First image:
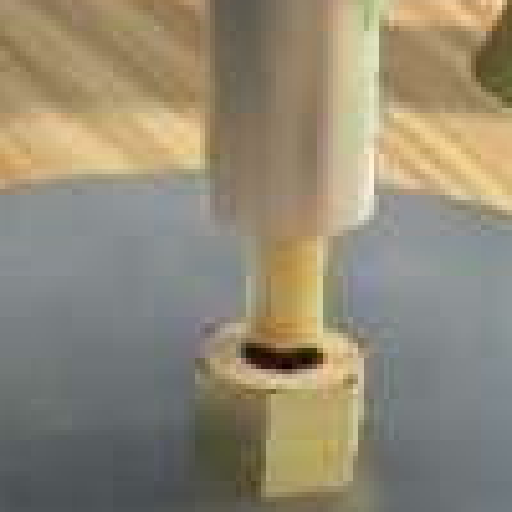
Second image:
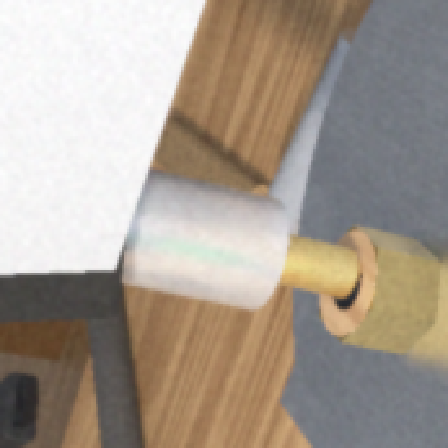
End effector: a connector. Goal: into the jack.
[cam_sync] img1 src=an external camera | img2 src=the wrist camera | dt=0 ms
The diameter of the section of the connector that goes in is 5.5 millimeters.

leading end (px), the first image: [283, 344]
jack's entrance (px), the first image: [281, 355]
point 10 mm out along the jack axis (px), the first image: [290, 227]
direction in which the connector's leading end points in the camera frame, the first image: [-0.03, 0.88, 0.47]
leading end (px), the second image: [352, 274]
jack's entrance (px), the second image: [347, 283]
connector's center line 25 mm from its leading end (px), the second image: [138, 226]
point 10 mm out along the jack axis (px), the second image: [267, 266]
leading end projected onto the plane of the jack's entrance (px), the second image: [353, 275]
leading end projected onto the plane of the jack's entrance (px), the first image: [283, 346]
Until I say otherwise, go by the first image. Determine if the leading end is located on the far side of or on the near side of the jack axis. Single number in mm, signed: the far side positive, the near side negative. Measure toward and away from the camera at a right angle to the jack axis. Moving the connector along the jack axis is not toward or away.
1.5
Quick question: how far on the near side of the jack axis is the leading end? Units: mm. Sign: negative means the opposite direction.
-1.5
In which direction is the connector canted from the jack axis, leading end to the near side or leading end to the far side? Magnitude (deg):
far side, 1 deg
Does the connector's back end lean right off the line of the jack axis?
no
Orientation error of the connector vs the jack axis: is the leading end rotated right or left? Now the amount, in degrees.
right, 2 deg
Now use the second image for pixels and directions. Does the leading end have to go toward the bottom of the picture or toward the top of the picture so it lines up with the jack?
down
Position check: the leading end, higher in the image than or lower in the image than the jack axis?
higher
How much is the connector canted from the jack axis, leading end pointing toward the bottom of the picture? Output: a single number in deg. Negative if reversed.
1
